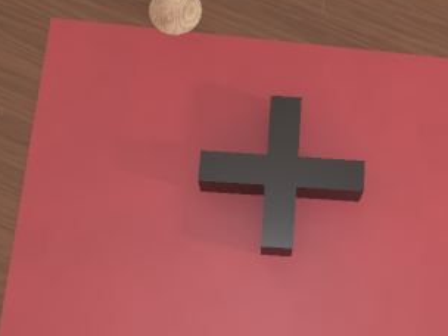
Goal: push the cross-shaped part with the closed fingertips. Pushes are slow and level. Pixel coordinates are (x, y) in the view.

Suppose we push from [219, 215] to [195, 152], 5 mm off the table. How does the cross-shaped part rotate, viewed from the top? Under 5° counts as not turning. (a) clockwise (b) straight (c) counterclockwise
a
